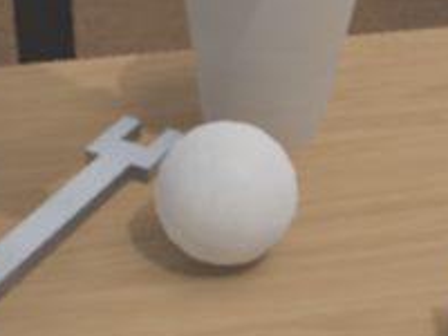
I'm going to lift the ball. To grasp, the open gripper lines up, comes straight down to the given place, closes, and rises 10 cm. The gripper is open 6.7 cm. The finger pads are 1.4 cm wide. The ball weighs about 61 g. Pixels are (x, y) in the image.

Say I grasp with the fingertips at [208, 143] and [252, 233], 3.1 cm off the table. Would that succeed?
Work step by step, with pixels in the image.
Way in: clear.
The fingers overlap it by 2.6 cm from their tips.
Width at the pads: 5.6 cm
Once gripped, the pads press on it about 10° from head-on.
Weight: about 61 g
Center of mass: [226, 193], 0.1 cm horizontally from the middle of where it's gripped
The pads can hold that.
Answer: Yes
